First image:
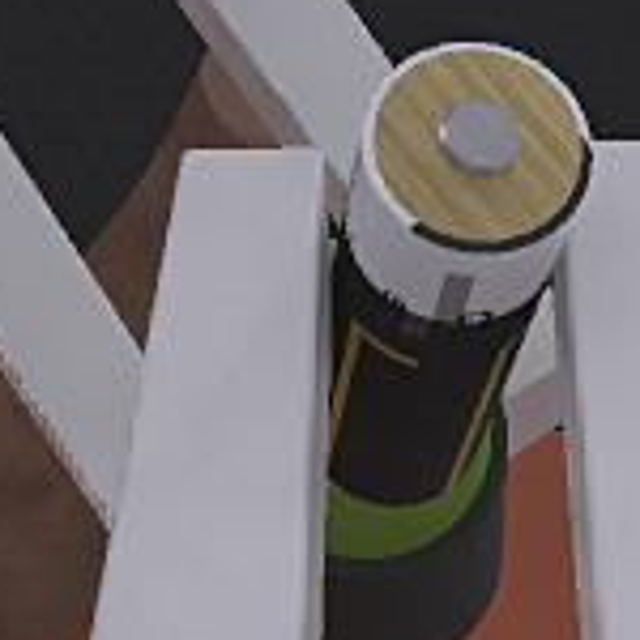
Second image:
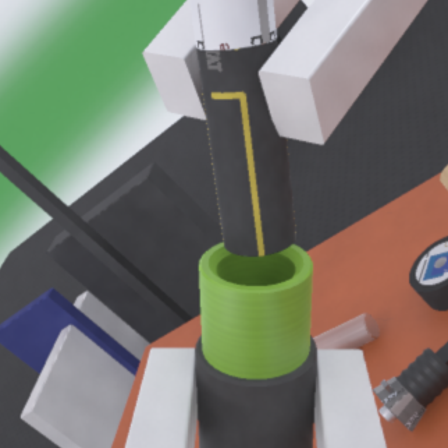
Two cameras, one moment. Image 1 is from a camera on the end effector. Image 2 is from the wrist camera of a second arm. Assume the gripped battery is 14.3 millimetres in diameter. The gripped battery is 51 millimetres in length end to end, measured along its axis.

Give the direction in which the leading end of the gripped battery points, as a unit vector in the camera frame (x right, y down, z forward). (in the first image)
[-0.10, 0.54, 0.84]
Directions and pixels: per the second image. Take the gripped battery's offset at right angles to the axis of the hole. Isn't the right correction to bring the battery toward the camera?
Yes
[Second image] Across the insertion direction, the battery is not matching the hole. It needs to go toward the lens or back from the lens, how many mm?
Toward the lens, 6.0 mm.
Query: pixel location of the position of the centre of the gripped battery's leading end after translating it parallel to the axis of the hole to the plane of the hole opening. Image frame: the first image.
[392, 423]
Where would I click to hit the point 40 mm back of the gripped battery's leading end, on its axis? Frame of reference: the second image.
[235, 33]
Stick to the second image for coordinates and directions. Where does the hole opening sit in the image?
[255, 261]
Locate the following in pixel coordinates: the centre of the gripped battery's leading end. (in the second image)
[260, 242]
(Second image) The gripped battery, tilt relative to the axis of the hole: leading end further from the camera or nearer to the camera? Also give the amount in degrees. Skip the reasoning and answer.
Nearer, 4°
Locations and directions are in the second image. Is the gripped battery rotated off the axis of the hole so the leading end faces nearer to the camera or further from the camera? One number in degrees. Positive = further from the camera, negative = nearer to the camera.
-4
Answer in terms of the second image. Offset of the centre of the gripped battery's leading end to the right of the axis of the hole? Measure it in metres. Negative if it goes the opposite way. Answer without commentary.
+0.0008
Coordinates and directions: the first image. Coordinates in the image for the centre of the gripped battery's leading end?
[392, 419]
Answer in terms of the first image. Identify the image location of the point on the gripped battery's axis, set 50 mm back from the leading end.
[478, 142]
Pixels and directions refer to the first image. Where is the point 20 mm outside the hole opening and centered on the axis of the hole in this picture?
[349, 259]
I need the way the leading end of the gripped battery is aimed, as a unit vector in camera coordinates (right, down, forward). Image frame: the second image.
[0.12, 0.92, 0.38]
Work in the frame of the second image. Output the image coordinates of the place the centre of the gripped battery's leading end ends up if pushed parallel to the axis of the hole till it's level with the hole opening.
[260, 246]
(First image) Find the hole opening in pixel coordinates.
[360, 357]
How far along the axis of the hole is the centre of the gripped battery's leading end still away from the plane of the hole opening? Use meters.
0.0010 m
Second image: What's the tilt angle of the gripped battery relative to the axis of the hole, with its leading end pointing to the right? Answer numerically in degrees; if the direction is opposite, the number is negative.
+6
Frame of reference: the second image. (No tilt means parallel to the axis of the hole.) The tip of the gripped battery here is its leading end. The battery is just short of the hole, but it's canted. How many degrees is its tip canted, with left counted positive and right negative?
-6°
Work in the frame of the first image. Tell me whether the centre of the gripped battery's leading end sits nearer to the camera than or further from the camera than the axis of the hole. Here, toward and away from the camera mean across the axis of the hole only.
Nearer
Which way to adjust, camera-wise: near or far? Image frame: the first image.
Far.
